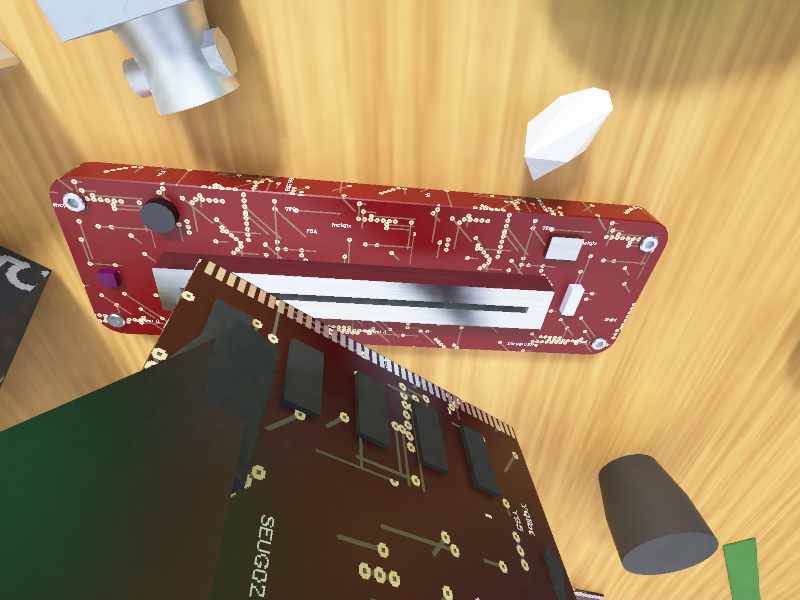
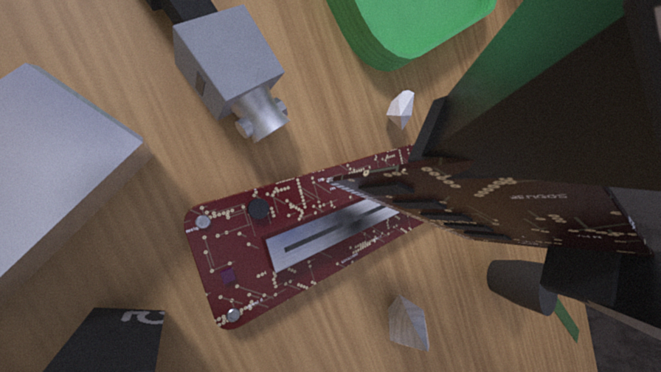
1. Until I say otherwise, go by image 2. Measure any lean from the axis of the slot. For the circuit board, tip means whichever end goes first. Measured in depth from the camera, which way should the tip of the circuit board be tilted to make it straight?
Away from the camera
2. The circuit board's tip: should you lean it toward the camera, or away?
away
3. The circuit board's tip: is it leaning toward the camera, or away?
toward
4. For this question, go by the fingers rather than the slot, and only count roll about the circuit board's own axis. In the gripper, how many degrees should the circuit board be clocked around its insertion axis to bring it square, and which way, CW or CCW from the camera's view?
12.1° CW
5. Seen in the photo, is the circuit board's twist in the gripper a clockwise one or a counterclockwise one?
It's a counterclockwise twist.
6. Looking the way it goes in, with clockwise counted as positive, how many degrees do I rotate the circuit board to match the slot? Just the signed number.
-34.4
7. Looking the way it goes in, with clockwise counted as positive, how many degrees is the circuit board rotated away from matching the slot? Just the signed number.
+34.4
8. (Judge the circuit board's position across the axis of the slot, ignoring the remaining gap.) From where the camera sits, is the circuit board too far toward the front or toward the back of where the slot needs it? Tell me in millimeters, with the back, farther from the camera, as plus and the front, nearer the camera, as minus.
+6 mm
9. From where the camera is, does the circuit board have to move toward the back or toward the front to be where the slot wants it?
front
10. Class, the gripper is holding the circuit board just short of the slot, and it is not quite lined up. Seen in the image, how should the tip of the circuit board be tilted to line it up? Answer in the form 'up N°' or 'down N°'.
up 2.5°
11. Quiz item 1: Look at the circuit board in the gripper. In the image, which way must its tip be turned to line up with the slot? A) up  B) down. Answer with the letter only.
A
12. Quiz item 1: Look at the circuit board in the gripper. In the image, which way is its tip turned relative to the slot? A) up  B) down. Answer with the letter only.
B
